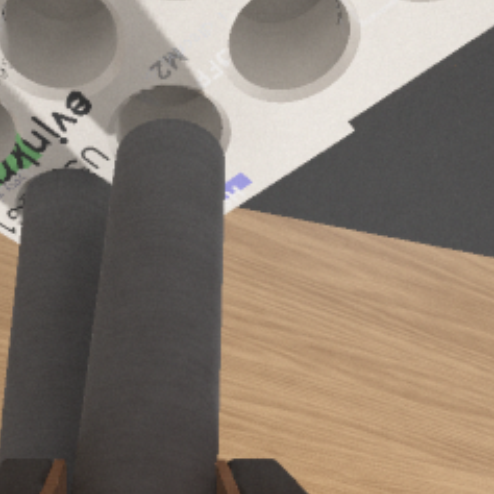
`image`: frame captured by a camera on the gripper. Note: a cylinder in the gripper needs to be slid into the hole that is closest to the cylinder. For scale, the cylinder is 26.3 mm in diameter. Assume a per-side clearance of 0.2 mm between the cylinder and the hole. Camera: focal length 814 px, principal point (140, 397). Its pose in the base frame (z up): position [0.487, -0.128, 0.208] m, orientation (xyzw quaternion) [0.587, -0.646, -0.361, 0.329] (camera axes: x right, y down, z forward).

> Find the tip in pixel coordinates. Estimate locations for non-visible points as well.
(170, 163)
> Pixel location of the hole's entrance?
(168, 136)
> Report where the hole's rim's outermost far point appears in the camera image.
(170, 177)
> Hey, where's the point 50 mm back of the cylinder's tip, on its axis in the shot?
(157, 329)
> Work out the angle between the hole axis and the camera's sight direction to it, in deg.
41°
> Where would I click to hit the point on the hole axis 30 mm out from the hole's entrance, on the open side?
(171, 226)
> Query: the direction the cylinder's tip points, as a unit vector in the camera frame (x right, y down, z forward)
[0.07, -0.84, 0.54]
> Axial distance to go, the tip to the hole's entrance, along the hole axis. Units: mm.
10.9 mm
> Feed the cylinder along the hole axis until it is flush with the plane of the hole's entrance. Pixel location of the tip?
(169, 132)
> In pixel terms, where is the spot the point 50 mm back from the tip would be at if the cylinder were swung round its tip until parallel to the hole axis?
(174, 333)
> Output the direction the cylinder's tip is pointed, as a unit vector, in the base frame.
[-0.03, -0.07, -1.00]
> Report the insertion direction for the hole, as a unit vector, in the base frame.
[0.00, 0.00, -1.00]
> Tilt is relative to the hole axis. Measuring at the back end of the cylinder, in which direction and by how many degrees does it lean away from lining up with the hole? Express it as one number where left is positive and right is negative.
+4°
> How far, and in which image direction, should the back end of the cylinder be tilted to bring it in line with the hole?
4° to the right
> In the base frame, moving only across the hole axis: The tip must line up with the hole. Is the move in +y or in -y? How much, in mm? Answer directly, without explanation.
+y, 0.2 mm
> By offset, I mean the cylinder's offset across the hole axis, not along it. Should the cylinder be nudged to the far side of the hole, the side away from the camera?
Yes
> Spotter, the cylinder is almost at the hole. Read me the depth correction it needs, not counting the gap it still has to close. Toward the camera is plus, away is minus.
-1.2 mm
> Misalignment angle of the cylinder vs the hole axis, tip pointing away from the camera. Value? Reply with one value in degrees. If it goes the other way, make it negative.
2
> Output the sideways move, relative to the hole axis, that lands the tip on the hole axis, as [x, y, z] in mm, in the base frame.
[-1.1, 0.2, 0.0]
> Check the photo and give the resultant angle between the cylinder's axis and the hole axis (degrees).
4°
